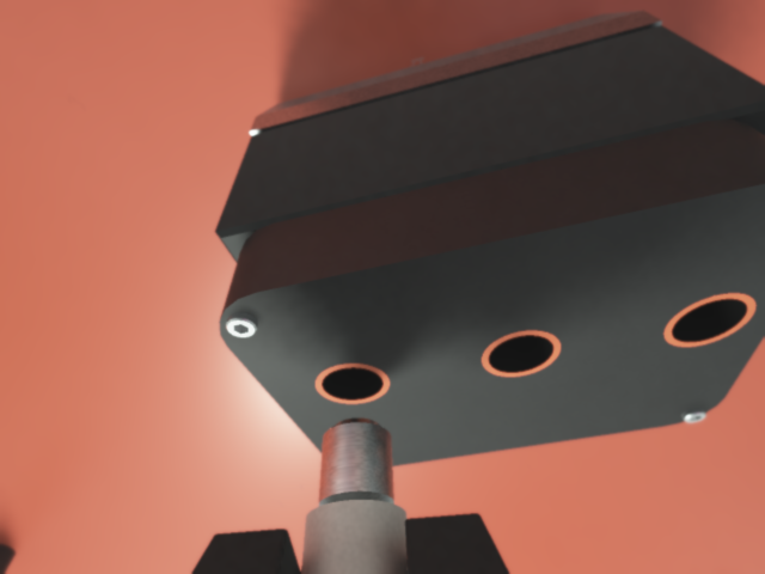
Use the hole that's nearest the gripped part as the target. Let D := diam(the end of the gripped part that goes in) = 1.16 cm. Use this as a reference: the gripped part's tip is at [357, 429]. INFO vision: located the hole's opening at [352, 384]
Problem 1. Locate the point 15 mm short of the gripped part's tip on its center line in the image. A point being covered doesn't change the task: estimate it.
[356, 524]
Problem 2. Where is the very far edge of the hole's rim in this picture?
[352, 400]
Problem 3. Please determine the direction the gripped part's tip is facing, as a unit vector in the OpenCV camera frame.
[-0.05, -0.71, 0.70]
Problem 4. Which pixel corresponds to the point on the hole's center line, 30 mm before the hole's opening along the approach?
[350, 568]
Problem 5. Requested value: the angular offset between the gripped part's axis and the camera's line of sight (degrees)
64
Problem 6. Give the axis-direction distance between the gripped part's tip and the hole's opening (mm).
10
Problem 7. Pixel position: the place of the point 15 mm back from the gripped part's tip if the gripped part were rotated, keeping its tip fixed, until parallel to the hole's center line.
[356, 524]
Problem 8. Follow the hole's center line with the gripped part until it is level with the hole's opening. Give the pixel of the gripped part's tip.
[357, 379]
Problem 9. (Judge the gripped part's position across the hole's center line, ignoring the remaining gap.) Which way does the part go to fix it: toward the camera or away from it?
Away from the camera, 2 mm.
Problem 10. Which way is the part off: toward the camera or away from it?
Toward the camera, 2 mm.
